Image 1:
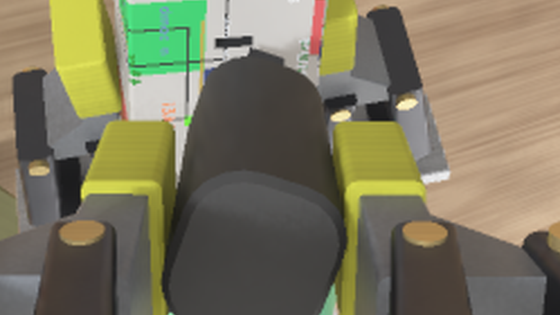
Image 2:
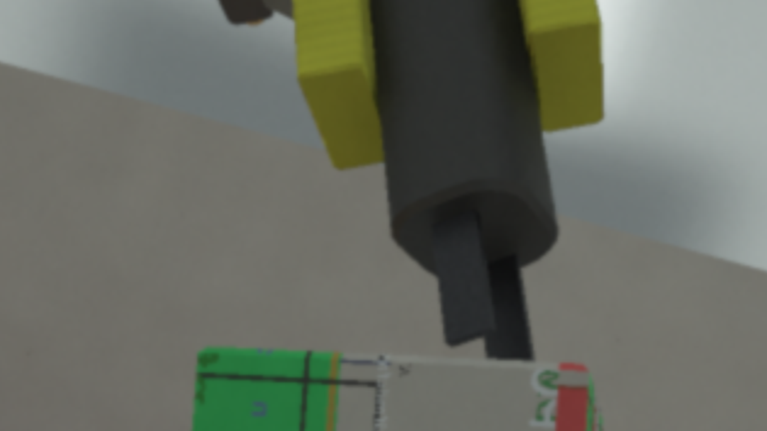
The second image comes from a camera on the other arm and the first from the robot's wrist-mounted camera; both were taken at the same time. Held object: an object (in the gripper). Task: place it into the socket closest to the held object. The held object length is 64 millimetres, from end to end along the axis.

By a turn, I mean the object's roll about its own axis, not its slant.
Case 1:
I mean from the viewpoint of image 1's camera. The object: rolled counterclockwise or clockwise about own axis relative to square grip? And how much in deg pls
Clockwise, 19°
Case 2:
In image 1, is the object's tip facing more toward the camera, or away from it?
Away
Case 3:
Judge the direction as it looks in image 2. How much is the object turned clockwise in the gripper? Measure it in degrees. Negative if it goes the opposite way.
-19
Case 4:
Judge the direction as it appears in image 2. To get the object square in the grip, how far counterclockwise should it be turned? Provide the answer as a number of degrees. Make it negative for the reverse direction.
-19
